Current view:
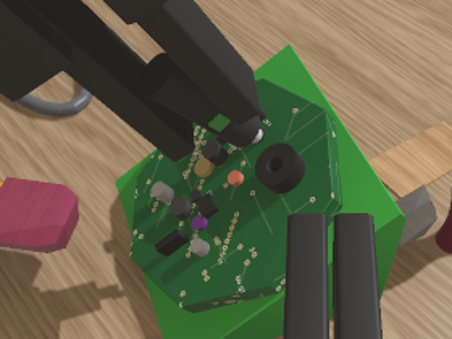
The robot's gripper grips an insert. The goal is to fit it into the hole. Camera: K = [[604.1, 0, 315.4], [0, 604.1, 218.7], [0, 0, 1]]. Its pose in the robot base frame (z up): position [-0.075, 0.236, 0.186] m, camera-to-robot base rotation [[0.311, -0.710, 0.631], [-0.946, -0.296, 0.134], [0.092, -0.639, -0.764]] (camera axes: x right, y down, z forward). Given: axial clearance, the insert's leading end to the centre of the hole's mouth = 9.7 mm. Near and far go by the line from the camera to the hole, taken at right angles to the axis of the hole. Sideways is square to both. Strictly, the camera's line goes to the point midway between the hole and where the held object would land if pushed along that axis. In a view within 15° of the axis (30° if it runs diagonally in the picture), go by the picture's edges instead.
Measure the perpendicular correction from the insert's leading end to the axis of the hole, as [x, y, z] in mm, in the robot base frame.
[-4.4, -2.5, -0.8]
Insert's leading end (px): (256, 136)
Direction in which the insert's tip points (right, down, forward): [0.58, 0.30, 0.76]
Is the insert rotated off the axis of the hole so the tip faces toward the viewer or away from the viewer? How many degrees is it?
Toward, 3 degrees
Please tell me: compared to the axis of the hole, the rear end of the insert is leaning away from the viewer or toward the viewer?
Away
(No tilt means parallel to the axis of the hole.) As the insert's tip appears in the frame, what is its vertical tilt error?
Tip tilted up
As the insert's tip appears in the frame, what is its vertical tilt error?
Tip tilted up
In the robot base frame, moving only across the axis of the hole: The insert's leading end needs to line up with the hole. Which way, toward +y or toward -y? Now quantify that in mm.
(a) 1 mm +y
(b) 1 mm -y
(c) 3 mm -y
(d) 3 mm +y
c
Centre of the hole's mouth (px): (274, 163)
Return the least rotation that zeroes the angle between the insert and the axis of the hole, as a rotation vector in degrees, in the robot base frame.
[7, 5, 1]
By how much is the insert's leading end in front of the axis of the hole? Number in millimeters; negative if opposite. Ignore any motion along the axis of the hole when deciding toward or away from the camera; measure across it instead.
-5
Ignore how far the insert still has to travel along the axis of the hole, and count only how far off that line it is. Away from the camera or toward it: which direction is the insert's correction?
Toward the camera.
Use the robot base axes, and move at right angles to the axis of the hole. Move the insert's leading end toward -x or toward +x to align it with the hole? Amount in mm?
-x, 4 mm
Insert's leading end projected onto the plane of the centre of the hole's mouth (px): (272, 151)
